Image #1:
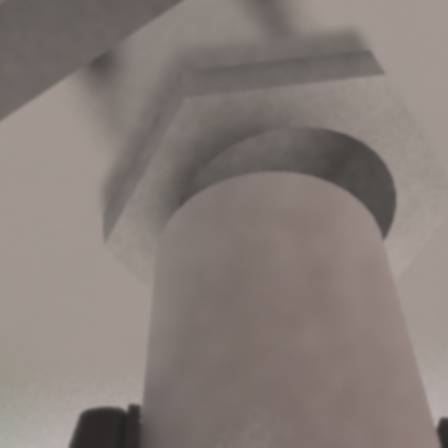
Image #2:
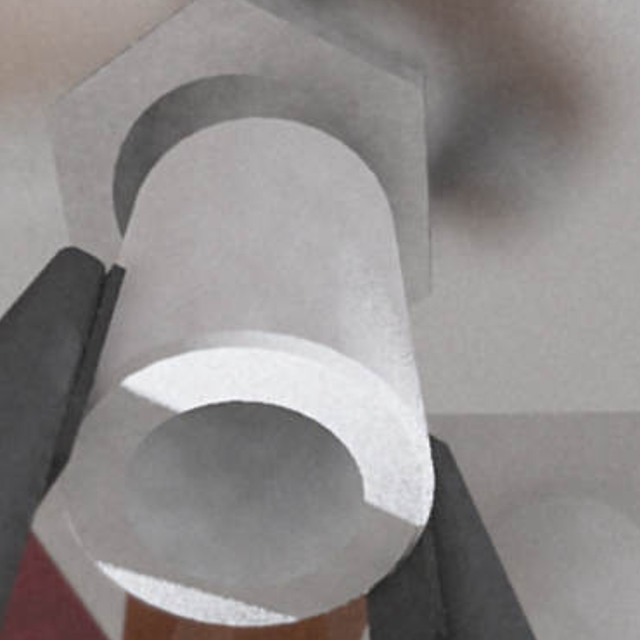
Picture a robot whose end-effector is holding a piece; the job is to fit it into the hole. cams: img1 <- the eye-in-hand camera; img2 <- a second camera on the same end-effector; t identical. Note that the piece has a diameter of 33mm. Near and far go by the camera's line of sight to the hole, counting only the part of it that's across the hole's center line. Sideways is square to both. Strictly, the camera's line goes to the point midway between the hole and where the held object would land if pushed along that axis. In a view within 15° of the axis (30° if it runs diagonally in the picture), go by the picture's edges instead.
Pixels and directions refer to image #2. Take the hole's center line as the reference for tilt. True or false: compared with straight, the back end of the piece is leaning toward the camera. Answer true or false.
false
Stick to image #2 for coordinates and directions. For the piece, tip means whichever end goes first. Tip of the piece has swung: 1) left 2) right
1
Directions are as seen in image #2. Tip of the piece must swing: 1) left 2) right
2
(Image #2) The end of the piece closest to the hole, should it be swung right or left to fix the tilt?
It should be swung right.
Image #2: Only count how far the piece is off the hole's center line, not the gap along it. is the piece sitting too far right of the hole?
yes
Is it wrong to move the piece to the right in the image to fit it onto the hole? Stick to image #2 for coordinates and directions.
Yes
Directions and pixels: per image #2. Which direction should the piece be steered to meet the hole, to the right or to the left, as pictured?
It should be steered to the left.
